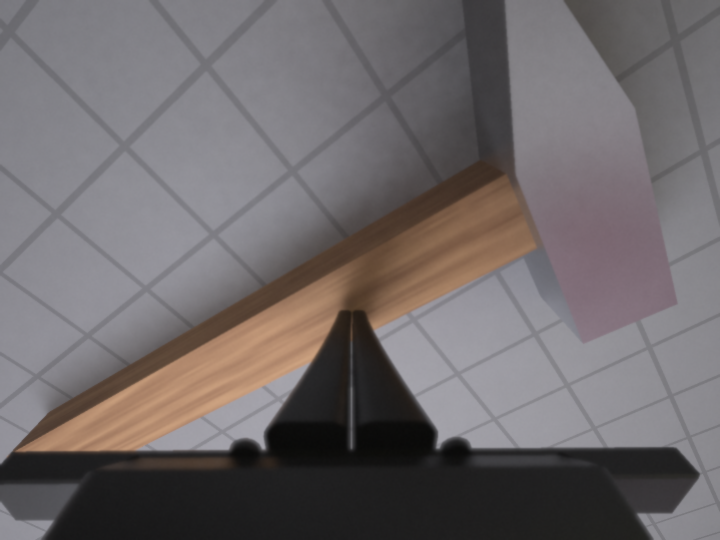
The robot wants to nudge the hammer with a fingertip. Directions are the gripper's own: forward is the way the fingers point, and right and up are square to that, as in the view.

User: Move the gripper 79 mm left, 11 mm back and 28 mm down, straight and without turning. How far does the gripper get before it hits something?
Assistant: All the way
